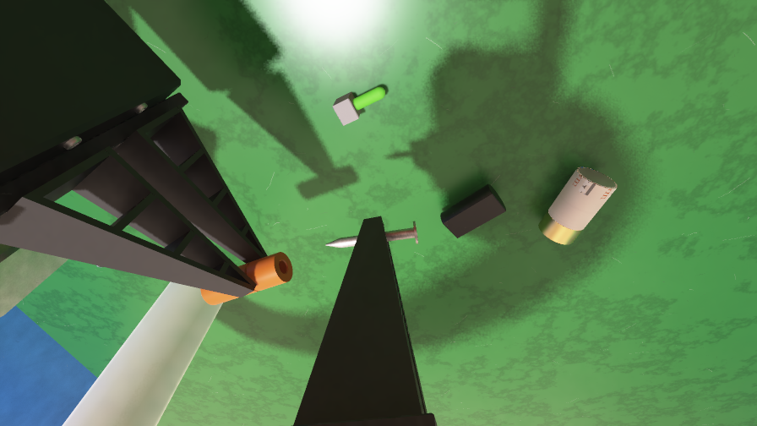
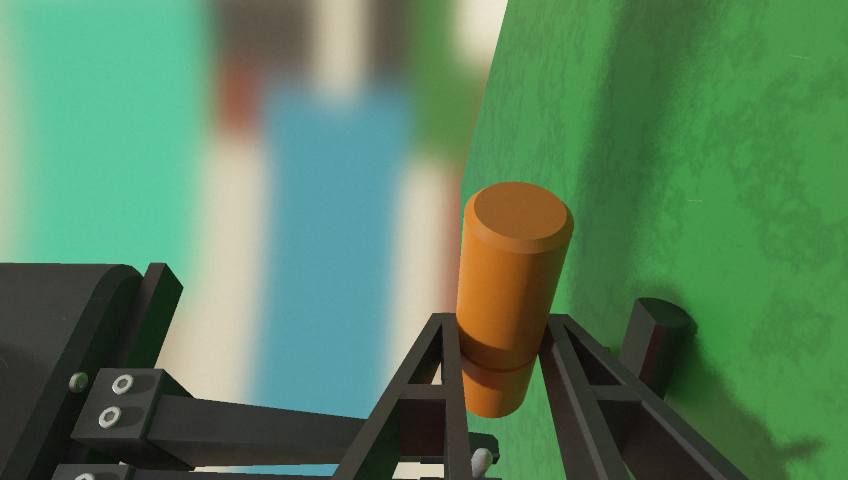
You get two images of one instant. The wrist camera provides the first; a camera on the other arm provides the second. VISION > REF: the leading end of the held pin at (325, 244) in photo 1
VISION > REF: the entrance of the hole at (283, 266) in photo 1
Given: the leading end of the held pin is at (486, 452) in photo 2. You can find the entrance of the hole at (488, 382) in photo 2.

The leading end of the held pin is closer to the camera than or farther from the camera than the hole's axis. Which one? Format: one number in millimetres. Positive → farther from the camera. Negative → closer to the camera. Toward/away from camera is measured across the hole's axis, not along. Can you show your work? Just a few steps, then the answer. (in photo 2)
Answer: Photo 2: tip at (486, 452), hole at (488, 382)
Photo 1: tip at (325, 244), hole at (283, 266)
Let g be the gap along the axis, d the offset away from photo 2's camera, and s the offset to the right in photo 2
s ≈ 2.4 mm
In photo 2 it looks 14.7 mm out along the axis: 0.52 g - 0.85 d + 0.02 s = 14.7
In photo 1 it looks 20.1 mm out along the axis: 0.85 g + 0.42 d + 0.32 s = 20.1
Solving: g = 24.0 mm, d = -2.6 mm
Answer: -2.6

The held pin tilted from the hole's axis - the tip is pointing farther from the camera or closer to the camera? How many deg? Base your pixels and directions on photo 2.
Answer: Closer, 12°

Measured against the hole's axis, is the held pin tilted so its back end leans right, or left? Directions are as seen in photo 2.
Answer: Left

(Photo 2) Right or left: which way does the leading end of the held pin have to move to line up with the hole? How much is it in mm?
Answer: Left, 2.4 mm
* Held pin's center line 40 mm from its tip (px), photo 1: (413, 232)
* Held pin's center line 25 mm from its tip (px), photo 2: (474, 471)
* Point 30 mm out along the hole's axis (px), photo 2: (476, 450)
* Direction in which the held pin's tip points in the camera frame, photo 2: [0.02, -0.58, -0.81]
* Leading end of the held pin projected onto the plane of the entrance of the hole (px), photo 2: (498, 396)
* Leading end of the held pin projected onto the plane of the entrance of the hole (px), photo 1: (280, 260)

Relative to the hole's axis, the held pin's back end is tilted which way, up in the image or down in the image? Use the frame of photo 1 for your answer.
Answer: Down

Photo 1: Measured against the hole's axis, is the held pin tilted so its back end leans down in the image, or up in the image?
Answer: Down
